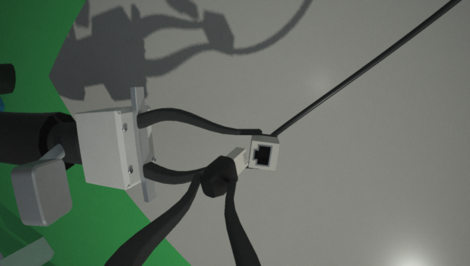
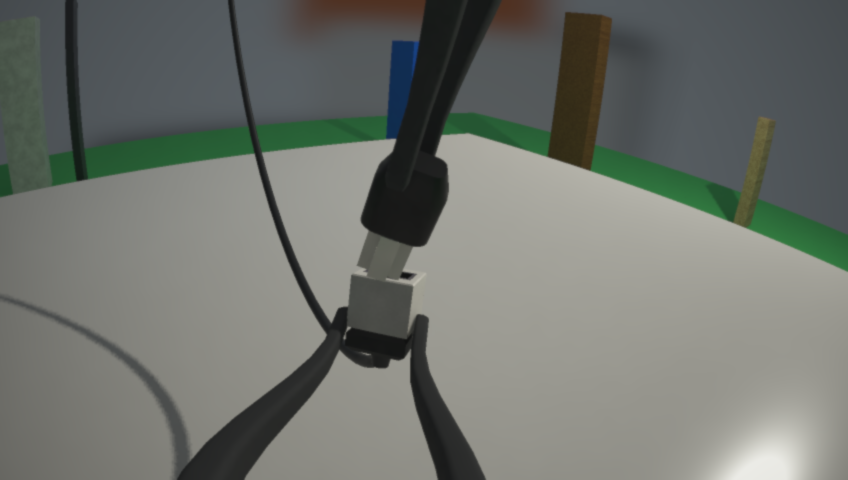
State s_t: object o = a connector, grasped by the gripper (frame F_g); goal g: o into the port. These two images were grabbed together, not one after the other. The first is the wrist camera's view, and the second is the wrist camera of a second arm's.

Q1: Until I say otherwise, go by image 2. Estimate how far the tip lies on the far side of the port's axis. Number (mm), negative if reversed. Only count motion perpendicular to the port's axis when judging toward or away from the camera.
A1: -12.7
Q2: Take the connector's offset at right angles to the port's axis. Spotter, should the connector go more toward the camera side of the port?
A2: No
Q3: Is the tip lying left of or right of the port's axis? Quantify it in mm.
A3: Left, 3.3 mm
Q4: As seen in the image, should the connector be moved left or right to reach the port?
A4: Right
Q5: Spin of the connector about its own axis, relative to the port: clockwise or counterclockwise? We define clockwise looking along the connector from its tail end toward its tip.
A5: Counterclockwise
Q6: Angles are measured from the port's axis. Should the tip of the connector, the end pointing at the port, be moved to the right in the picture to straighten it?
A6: Yes
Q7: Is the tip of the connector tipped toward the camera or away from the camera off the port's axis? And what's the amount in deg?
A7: Away, 33°
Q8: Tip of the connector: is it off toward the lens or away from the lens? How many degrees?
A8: Away from the lens, 33°
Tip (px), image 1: (242, 155)
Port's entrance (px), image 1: (263, 155)
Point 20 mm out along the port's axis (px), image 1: (264, 166)
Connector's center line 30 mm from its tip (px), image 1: (212, 183)
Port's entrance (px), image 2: (390, 273)
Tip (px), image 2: (379, 265)
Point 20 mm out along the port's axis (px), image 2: (398, 205)
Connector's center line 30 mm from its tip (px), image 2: (414, 177)
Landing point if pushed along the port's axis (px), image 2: (377, 282)
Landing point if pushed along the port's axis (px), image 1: (243, 153)
